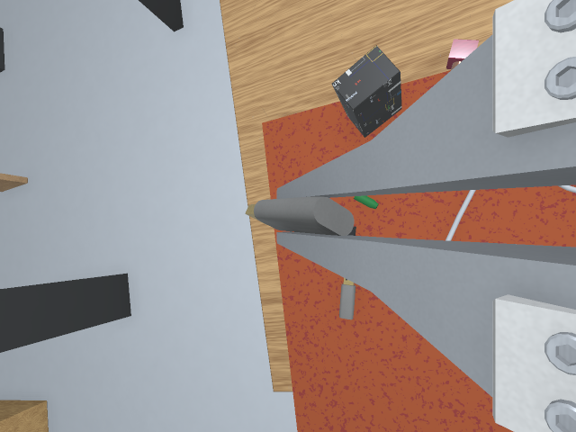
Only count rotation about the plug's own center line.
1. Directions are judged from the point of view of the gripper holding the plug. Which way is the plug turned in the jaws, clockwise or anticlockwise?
Clockwise
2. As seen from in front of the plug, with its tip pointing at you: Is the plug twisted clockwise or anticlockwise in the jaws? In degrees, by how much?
25° anticlockwise
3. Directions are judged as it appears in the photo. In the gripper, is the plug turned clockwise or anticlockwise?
Clockwise
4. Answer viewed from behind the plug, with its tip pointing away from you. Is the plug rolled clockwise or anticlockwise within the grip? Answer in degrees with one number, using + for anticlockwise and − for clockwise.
-25
